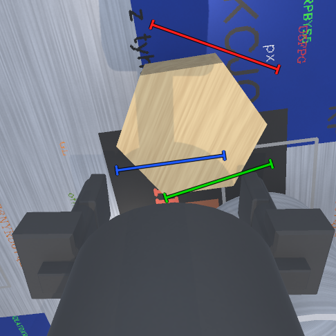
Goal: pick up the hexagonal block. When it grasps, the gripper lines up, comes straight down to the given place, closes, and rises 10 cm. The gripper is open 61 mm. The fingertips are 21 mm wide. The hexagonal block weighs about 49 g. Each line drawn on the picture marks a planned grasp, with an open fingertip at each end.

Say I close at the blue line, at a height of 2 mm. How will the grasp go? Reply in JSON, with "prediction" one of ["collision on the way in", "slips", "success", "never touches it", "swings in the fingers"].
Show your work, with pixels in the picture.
Open fingertips: [116, 170] and [224, 155]
Way in: a finger hits the hexagonal block at [242, 154].
Answer: {"prediction": "collision on the way in"}
